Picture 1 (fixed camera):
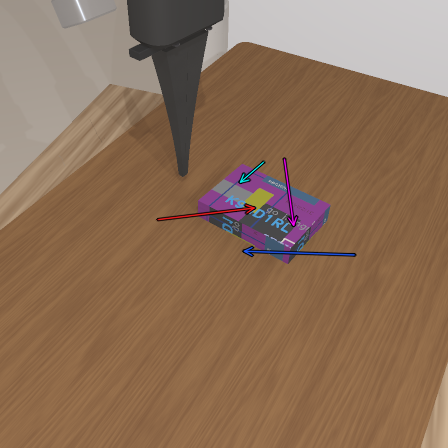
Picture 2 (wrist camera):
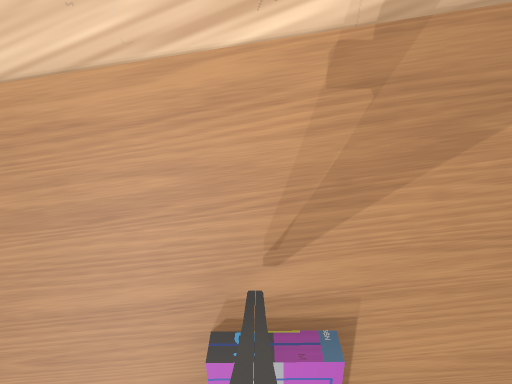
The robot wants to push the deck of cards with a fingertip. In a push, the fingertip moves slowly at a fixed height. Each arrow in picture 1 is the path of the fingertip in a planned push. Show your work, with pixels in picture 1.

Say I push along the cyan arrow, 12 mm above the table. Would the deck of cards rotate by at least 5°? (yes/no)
Center of mass: [263, 210]
Path: [263, 162] to [240, 182]
Looking along the push, its line passes 34 mm right of the center of mass.
Pushing on the right turns it counterclockwise.
Answer: yes
